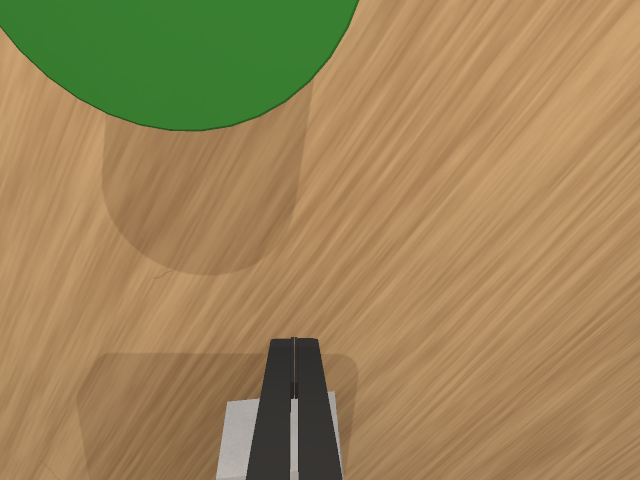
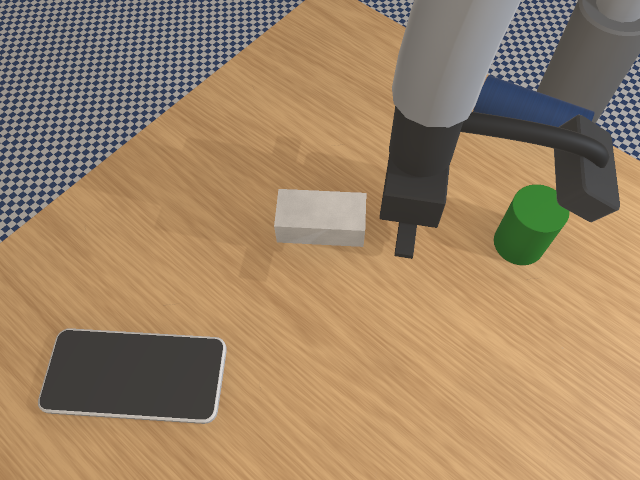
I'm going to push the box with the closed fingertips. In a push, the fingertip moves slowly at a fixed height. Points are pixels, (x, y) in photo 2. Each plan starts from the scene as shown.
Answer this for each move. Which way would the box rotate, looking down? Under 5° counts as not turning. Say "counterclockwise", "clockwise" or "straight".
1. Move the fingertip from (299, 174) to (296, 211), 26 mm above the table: counterclockwise
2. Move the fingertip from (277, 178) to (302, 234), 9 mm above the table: counterclockwise
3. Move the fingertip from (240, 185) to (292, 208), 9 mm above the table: straight
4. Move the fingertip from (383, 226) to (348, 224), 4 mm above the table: straight
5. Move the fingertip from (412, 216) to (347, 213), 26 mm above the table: straight
